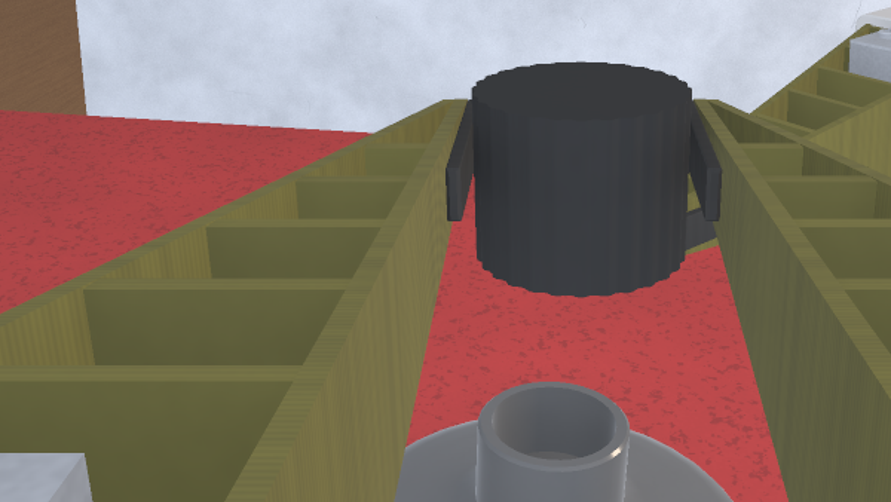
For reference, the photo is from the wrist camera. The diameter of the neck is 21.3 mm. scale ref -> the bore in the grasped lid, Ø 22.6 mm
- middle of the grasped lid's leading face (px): (580, 249)
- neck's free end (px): (554, 421)
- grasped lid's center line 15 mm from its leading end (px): (581, 141)
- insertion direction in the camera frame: [-0.06, 0.94, 0.33]
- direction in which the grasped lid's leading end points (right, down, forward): [0.00, 0.95, 0.32]
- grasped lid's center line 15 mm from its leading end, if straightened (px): (588, 141)
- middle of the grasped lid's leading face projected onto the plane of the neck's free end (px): (568, 423)

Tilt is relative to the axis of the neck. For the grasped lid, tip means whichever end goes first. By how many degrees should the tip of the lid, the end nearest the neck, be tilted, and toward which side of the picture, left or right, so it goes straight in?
3° to the left
